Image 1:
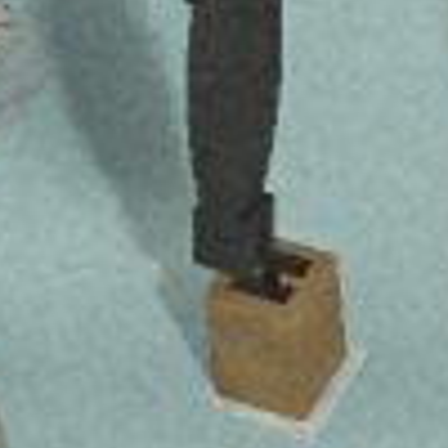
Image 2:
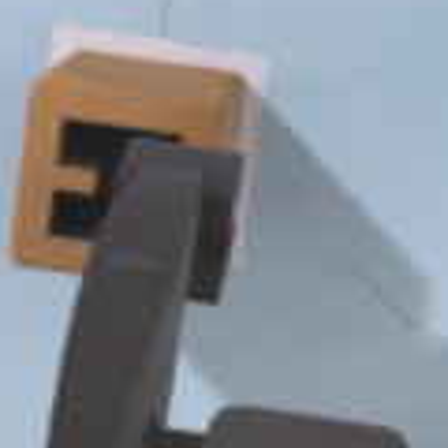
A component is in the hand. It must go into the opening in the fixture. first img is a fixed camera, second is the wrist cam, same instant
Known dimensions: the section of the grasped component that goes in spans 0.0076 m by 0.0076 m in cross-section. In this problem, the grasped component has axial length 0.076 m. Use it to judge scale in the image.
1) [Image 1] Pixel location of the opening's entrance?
[270, 274]

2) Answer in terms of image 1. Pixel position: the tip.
[234, 257]

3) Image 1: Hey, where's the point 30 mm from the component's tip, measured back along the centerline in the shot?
[234, 52]

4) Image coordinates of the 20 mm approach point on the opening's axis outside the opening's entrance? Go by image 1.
[257, 159]

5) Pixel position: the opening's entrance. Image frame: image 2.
[115, 185]

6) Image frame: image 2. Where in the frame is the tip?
[182, 196]

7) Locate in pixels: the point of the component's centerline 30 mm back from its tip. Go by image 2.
[117, 389]

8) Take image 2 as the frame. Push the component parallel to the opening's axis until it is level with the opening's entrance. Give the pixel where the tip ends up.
[185, 192]

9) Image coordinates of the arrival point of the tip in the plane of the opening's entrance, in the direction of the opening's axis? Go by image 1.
[235, 265]

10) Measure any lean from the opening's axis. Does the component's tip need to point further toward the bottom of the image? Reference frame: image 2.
Yes

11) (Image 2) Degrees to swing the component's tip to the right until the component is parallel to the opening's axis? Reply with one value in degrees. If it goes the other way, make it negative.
-1

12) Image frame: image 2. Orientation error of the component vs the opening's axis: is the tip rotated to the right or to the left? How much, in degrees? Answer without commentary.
Right, 1°

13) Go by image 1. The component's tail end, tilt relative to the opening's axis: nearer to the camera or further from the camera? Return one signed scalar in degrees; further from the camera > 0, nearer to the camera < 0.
11
